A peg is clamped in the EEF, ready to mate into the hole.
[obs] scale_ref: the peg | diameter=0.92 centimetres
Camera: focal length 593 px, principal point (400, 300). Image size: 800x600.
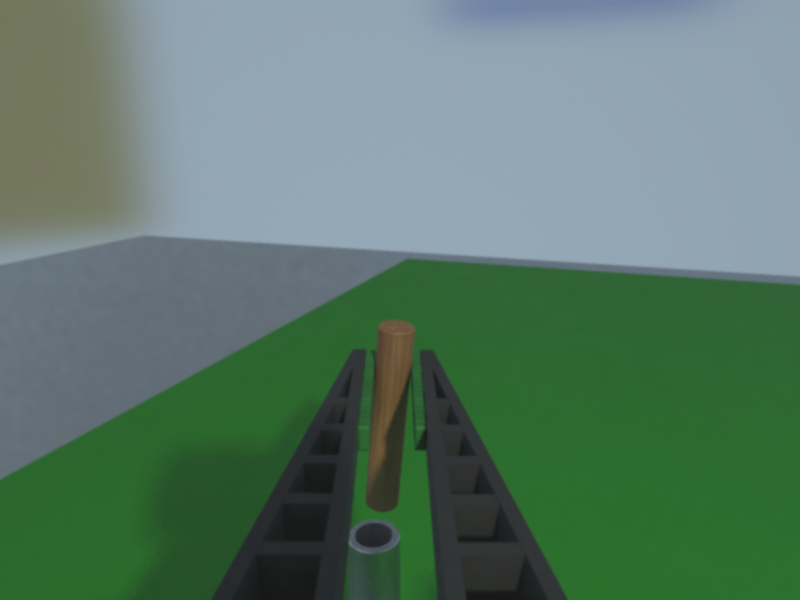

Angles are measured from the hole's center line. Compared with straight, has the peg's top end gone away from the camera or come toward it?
Toward
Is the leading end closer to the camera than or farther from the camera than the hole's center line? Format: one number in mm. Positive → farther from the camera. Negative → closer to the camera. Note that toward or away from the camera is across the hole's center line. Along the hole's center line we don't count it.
1.6
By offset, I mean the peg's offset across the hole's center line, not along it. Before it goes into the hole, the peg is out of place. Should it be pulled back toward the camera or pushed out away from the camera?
Pulled back
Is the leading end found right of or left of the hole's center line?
Right
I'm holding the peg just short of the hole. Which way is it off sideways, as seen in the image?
Right.
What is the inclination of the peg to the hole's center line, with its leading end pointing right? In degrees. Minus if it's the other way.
-5
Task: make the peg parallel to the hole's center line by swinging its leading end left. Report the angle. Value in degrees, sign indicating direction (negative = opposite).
-5
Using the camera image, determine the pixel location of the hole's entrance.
(373, 534)
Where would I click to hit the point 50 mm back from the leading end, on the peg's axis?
(395, 336)
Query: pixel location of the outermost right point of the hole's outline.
(392, 534)
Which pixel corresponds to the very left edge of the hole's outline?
(354, 535)
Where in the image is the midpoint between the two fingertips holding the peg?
(392, 359)
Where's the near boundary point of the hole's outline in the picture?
(373, 547)
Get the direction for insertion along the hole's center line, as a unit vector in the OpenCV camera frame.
[0.01, 0.96, 0.27]
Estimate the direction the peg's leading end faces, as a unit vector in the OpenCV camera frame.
[-0.08, 0.94, 0.33]
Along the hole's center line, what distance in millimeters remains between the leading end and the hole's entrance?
9.2 mm
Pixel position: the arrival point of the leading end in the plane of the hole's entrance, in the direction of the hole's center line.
(382, 530)
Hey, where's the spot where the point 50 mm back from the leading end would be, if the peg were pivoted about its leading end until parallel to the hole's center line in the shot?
(378, 331)
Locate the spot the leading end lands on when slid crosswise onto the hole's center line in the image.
(373, 506)
